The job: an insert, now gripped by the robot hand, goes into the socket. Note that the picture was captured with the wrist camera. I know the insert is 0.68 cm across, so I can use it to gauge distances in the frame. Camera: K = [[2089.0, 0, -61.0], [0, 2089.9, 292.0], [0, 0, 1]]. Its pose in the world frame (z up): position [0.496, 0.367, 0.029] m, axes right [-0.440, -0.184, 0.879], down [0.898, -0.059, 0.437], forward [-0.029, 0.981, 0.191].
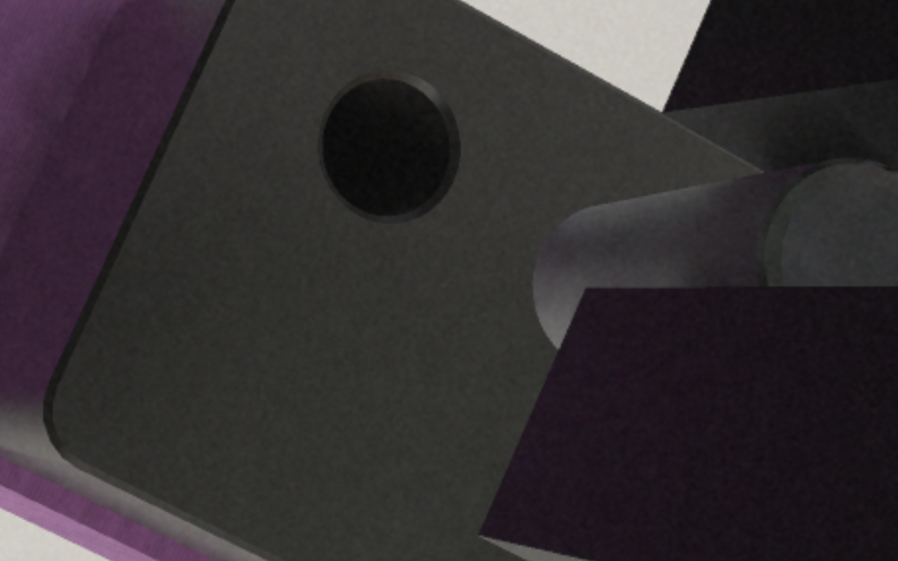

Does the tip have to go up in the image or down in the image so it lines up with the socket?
up

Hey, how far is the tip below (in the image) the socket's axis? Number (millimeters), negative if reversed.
8

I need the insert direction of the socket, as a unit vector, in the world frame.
[0.08, 1.00, 0.00]

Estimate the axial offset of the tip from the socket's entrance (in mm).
32 mm

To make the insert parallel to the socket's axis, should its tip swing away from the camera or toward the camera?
toward

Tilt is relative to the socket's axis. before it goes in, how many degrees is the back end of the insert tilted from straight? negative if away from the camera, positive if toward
+4°

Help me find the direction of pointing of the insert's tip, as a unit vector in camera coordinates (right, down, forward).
[-0.15, 0.05, 0.99]

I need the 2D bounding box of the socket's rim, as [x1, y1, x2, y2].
[325, 78, 453, 215]

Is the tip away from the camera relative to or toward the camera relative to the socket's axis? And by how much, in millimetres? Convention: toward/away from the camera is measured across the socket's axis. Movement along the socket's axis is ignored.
toward, 6 mm

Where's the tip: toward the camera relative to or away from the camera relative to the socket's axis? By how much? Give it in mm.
toward, 6 mm

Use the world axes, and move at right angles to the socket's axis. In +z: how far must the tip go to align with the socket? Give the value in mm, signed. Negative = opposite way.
1

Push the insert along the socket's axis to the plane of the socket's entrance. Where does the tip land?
(301, 297)

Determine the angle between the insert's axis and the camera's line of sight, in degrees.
26°

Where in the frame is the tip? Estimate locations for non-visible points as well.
(612, 288)

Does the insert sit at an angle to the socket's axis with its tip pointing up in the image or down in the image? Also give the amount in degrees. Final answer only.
down, 2°

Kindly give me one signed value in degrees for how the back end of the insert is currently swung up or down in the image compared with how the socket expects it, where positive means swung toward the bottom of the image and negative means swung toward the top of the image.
-2°

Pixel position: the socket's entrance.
(389, 146)
